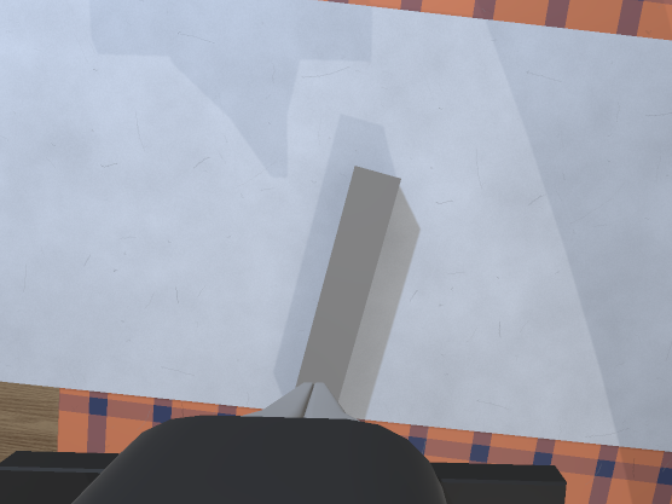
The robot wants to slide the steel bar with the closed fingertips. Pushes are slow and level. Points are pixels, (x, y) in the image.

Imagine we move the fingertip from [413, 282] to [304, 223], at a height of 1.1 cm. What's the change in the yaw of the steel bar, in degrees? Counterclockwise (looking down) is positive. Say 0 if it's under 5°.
35

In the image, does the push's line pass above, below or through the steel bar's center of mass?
Above it

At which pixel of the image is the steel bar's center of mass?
[340, 308]

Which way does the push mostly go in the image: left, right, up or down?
left
